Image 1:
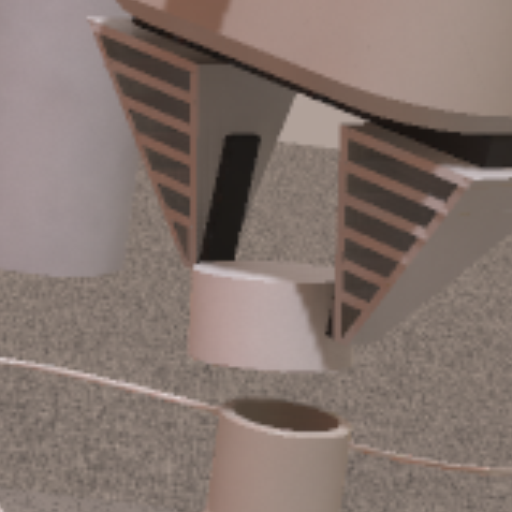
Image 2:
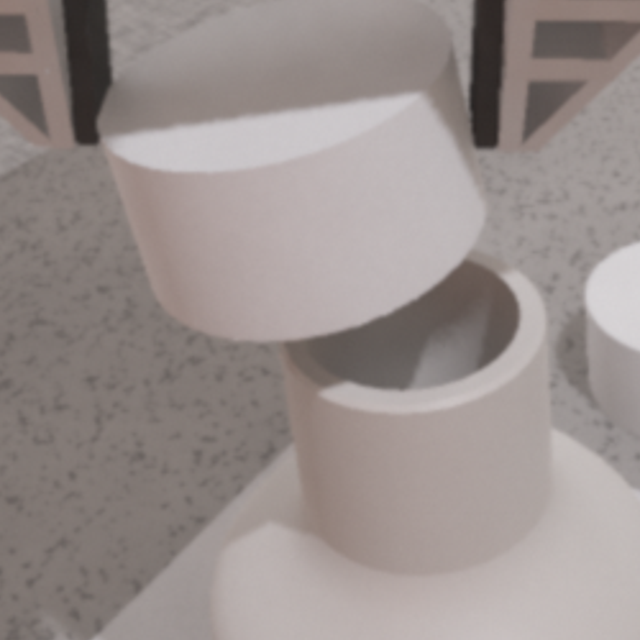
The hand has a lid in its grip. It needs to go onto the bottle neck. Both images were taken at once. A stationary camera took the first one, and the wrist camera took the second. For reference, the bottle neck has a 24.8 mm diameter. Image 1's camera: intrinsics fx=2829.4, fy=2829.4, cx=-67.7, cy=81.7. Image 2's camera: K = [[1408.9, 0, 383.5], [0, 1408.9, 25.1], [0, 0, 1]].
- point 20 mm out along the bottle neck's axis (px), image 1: (300, 312)
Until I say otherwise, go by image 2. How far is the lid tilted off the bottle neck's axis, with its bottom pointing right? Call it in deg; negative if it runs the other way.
7
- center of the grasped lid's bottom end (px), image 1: (270, 359)
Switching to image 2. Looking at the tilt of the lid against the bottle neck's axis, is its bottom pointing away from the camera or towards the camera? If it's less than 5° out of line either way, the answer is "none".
none
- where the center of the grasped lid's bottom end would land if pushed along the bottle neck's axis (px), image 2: (328, 308)
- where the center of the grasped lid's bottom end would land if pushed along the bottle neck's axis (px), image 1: (264, 403)
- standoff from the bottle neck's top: 8.7 mm
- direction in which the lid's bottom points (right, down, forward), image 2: [0.21, 0.88, 0.42]
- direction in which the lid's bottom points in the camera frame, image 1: [-0.04, 1.00, 0.06]
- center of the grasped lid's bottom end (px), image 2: (318, 231)
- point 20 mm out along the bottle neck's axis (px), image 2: (391, 130)
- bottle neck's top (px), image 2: (410, 317)
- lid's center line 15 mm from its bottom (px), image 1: (274, 280)
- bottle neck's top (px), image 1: (286, 415)
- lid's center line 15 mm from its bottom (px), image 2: (278, 90)
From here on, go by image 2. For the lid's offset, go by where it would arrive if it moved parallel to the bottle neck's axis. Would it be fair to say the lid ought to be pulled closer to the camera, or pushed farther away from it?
pulled
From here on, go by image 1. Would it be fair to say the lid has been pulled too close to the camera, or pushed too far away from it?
pushed
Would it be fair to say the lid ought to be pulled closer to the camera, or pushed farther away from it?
pulled
